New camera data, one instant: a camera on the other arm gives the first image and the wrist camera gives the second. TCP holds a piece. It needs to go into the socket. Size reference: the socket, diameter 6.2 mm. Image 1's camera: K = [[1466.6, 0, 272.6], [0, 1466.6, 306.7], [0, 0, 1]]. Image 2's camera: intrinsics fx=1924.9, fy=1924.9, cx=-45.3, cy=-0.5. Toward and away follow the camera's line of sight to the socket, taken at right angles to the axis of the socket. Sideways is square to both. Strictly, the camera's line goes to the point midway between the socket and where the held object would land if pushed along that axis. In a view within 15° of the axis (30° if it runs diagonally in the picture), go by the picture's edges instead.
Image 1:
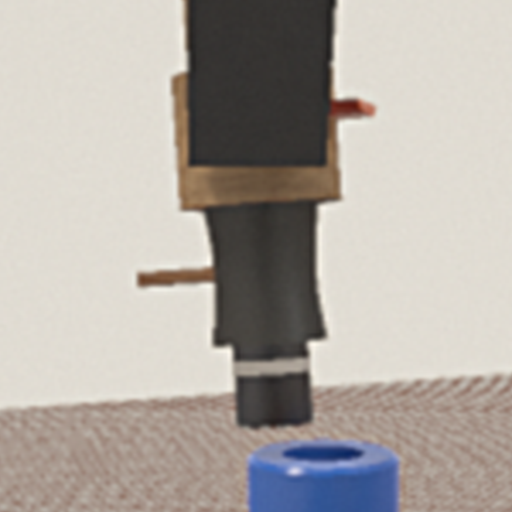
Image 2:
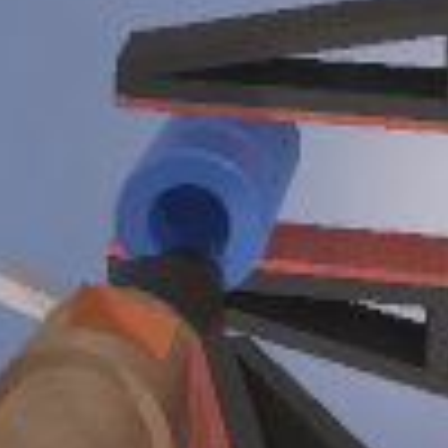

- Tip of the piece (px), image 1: (275, 424)
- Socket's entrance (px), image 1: (323, 453)
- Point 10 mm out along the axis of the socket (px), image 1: (322, 319)
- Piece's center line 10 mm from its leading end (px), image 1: (266, 289)
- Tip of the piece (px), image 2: (186, 281)
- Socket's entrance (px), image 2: (188, 225)
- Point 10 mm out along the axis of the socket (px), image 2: (165, 269)
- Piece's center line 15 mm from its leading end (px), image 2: (126, 367)
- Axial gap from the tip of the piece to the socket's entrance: 2.2 mm
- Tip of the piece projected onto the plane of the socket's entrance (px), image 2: (191, 271)
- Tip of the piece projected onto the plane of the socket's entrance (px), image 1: (275, 454)

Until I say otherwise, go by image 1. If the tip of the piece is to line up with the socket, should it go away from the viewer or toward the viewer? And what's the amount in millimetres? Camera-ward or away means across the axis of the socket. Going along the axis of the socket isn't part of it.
Away, 0.4 mm

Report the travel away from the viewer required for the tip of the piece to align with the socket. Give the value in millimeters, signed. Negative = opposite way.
0.4

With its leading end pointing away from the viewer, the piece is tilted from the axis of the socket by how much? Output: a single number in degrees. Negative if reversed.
-5

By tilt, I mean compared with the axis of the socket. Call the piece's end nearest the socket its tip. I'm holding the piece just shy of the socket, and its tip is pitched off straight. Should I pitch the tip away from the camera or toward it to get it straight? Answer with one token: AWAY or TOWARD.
AWAY

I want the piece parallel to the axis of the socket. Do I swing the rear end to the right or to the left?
Right

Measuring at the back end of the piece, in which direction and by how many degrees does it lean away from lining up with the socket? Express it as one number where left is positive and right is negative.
+3°

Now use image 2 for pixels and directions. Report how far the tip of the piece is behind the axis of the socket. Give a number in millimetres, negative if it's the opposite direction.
3.1

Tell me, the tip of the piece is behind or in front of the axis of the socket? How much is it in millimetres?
Behind, 3.1 mm
